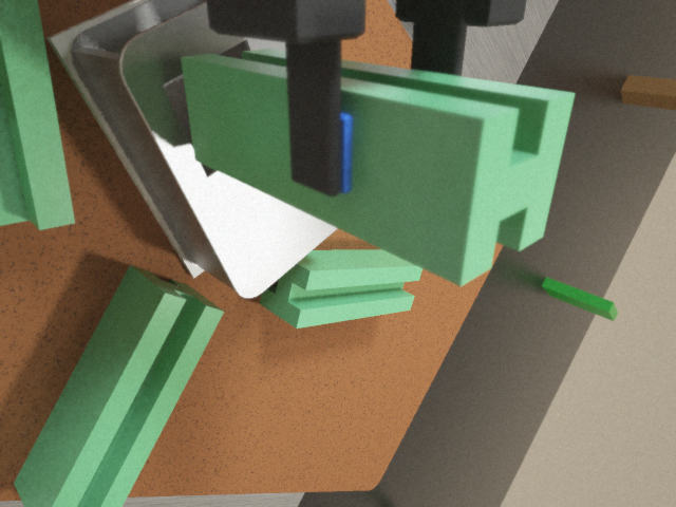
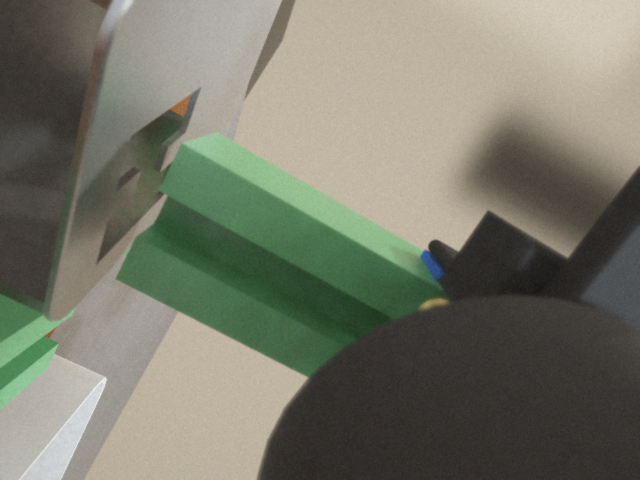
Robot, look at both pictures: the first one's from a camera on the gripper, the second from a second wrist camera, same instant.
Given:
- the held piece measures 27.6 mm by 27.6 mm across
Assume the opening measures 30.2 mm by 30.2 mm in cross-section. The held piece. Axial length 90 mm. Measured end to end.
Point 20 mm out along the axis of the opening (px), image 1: (267, 121)
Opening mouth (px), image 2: (151, 171)
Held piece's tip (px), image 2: (171, 197)

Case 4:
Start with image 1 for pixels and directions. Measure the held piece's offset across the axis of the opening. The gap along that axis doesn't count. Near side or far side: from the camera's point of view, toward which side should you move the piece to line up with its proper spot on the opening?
Far side

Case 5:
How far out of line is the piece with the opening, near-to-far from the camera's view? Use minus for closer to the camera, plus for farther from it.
-3 mm

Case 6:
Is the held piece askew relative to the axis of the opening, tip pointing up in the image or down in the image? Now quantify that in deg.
1° up
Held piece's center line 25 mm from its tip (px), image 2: (281, 257)
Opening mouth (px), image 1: (226, 110)
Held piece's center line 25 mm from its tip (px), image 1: (284, 119)

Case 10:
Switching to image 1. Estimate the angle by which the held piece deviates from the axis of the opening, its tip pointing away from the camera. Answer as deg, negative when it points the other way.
1

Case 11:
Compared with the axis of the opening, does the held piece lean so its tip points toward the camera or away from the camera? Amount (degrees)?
1° away
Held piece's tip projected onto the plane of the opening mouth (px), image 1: (219, 101)
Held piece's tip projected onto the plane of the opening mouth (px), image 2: (141, 182)

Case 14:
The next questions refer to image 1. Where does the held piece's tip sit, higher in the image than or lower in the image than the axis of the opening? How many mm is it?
2 mm higher

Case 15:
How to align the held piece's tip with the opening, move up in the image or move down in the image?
Down
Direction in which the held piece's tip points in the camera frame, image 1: [-0.67, -0.35, 0.65]
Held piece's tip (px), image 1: (232, 104)

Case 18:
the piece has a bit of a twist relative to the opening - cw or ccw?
cw

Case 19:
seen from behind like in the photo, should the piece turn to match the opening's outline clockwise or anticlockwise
anticlockwise
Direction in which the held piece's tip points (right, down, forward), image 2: [-0.86, -0.48, -0.14]
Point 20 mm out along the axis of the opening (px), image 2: (239, 217)
